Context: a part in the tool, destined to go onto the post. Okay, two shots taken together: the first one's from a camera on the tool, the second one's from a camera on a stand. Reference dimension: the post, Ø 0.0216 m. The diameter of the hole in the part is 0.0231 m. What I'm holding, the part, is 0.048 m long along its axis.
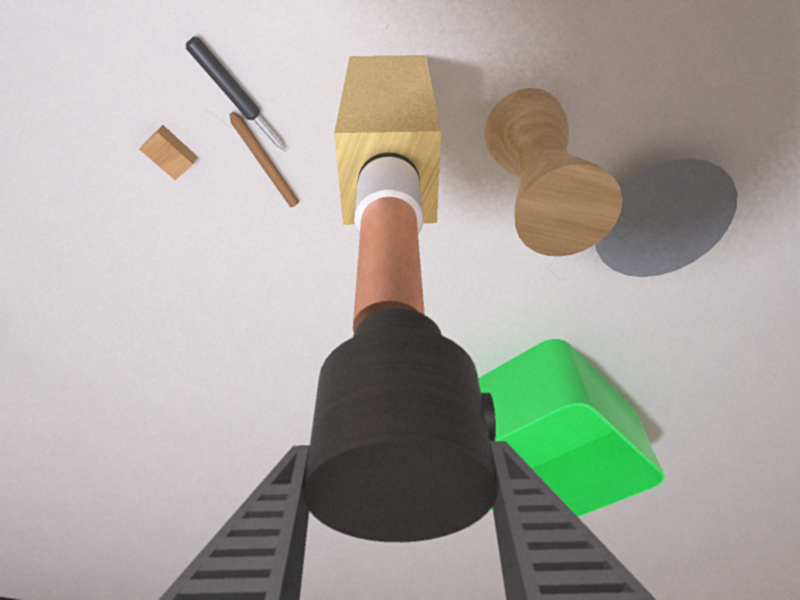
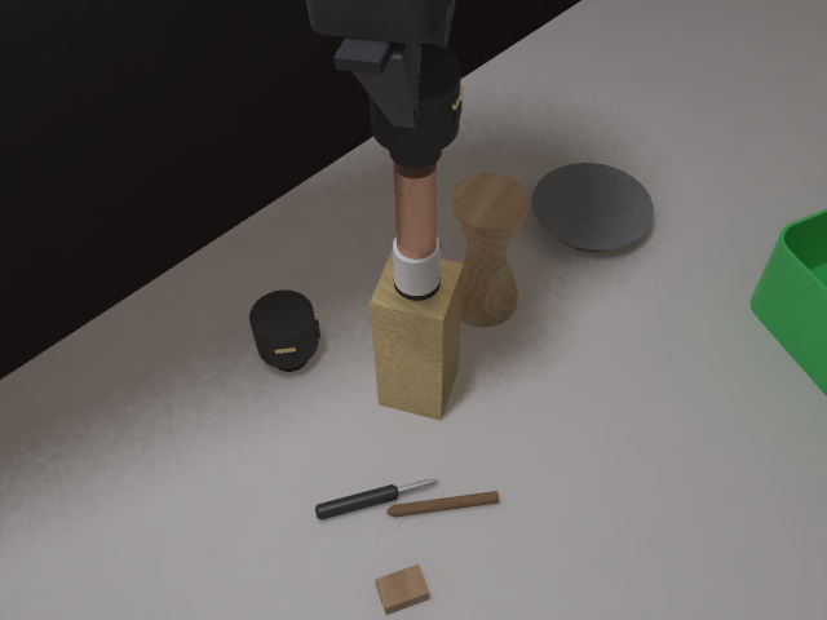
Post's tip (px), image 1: [389, 328]
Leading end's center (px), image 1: [397, 341]
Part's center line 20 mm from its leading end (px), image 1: [398, 397]
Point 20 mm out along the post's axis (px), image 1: [389, 380]
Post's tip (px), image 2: [415, 163]
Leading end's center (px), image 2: [415, 151]
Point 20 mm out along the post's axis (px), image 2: [414, 132]
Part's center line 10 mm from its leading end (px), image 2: [415, 135]
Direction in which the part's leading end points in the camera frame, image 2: [0.01, 0.61, 0.79]
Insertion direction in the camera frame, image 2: [0.01, 0.61, 0.79]
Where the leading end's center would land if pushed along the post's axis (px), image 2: [415, 160]
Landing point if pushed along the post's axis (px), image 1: [397, 327]

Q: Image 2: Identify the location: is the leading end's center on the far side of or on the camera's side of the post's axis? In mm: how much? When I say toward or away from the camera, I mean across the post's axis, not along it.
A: 2.3 mm to the far side

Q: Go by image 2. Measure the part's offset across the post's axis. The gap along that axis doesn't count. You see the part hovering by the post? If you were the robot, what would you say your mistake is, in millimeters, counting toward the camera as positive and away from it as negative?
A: -2.3 mm
